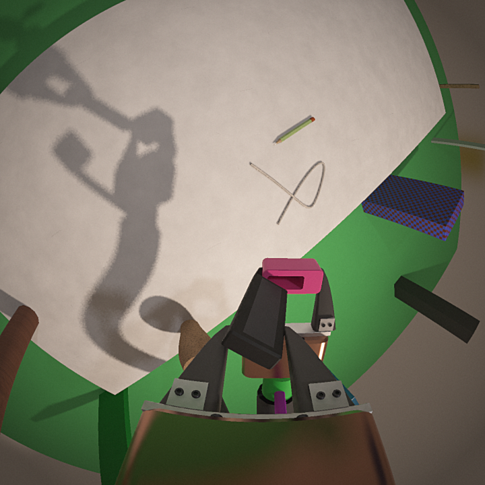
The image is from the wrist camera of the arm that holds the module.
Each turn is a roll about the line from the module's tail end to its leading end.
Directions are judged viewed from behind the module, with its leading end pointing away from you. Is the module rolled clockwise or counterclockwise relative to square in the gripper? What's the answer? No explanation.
Clockwise

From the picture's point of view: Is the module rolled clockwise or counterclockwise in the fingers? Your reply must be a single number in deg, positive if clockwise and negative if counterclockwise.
+27

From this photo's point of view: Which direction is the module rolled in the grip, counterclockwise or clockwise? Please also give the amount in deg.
Clockwise, 27°

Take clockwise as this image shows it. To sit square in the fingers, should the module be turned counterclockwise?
Yes
